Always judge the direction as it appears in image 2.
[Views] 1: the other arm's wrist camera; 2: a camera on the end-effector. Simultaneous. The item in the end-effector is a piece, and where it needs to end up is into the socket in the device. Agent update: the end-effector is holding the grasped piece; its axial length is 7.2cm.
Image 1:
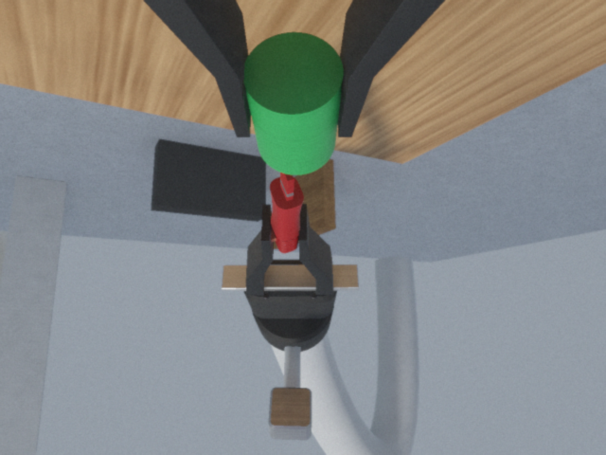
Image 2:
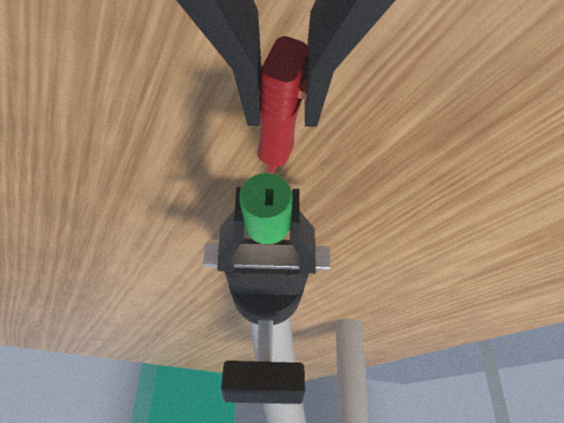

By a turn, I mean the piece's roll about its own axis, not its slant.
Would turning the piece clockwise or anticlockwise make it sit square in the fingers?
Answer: Anticlockwise
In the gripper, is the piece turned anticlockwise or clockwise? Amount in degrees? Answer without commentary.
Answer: Clockwise, 20.9 degrees
